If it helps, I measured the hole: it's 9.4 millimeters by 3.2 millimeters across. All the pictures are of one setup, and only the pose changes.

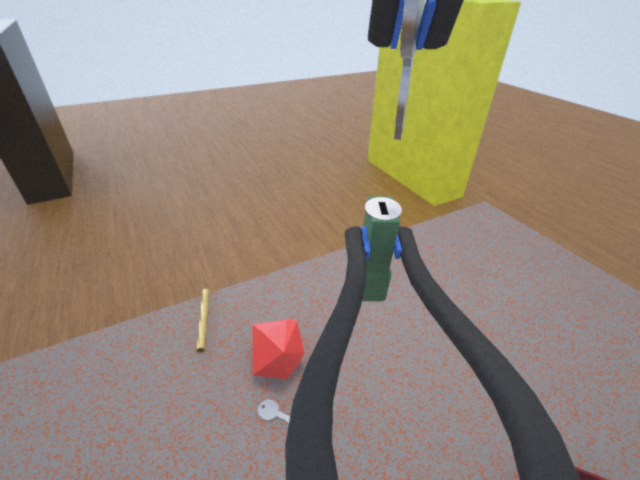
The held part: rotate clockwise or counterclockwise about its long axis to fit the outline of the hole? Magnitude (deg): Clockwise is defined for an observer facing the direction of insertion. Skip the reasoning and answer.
counterclockwise, 20 degrees

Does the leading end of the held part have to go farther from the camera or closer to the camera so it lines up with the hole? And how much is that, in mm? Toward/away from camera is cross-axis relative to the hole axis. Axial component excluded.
closer, 10.5 mm

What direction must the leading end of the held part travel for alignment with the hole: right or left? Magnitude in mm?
left, 0.7 mm

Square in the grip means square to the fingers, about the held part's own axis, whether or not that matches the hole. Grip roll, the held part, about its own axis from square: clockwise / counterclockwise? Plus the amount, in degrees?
clockwise, 14 degrees
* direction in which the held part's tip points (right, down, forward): [0.03, 0.74, 0.68]

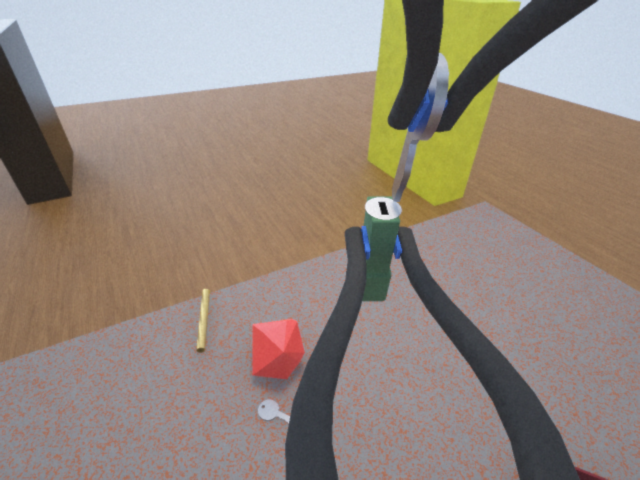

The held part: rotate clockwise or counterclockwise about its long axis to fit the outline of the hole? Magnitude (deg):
0 degrees

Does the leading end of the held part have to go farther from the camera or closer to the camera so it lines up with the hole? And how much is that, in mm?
closer, 3.7 mm

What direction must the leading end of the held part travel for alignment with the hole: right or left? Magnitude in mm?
left, 4.3 mm

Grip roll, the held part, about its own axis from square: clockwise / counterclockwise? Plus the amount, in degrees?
0 degrees
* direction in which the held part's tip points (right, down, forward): [-0.08, 0.72, 0.69]
